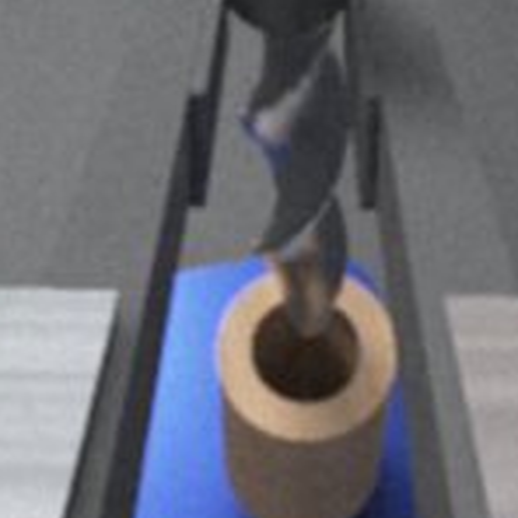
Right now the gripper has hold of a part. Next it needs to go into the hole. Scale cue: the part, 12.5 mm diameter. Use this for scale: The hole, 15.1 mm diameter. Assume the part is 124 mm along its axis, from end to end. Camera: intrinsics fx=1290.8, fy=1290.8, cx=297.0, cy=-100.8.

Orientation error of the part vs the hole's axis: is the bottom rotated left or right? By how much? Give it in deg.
2.2° right
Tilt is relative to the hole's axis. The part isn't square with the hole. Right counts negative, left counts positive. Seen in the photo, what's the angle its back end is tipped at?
2.2°
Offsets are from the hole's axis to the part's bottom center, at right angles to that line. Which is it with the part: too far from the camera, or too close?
Too far from the camera, 7.1 mm.
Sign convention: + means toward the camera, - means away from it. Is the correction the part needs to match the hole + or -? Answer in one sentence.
The correction is +.
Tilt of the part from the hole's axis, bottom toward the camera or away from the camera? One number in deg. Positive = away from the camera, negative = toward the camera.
+2.8
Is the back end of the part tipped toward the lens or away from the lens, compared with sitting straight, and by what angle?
Toward the lens, 2.8°
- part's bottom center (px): (302, 293)
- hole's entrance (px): (305, 348)
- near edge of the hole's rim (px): (303, 404)
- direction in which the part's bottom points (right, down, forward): [0.02, 0.66, 0.75]
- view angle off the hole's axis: 25.0°
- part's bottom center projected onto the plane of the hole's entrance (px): (302, 299)
